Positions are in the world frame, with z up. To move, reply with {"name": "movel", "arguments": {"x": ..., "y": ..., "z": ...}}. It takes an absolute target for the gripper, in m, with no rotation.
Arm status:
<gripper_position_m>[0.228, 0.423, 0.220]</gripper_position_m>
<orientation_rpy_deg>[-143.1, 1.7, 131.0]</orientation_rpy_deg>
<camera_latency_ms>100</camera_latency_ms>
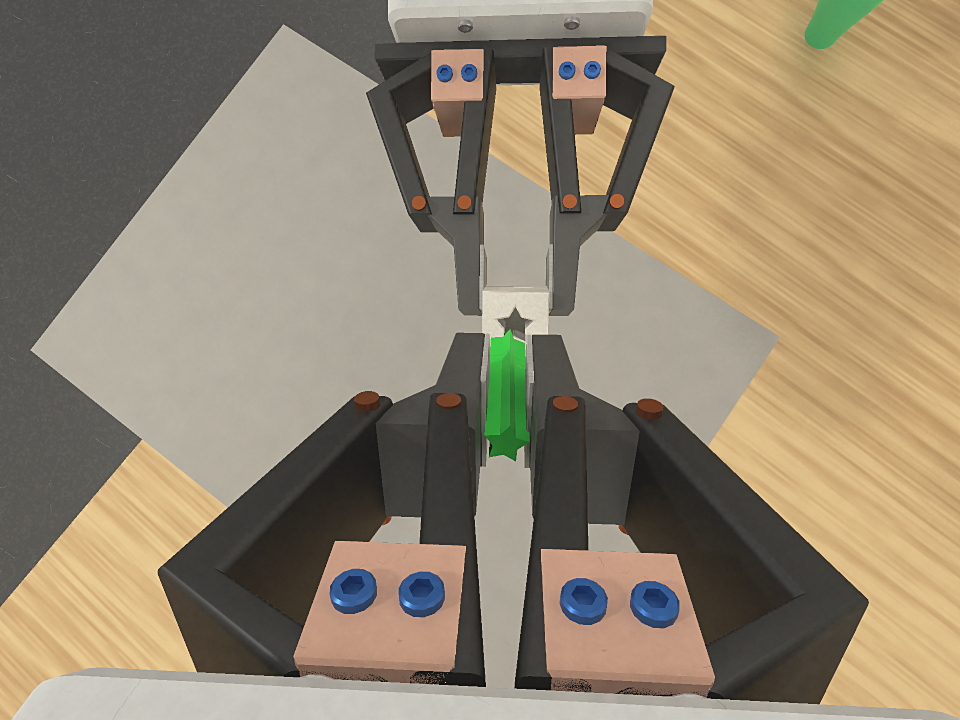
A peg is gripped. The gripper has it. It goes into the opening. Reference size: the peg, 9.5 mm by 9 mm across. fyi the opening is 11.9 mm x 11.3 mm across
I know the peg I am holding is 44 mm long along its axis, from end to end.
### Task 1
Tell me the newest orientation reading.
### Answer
[-143.1, 1.7, 131.0]

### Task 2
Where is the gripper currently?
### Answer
[0.228, 0.423, 0.220]

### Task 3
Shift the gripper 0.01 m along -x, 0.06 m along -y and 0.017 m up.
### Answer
{"name": "movel", "arguments": {"x": 0.218, "y": 0.363, "z": 0.237}}
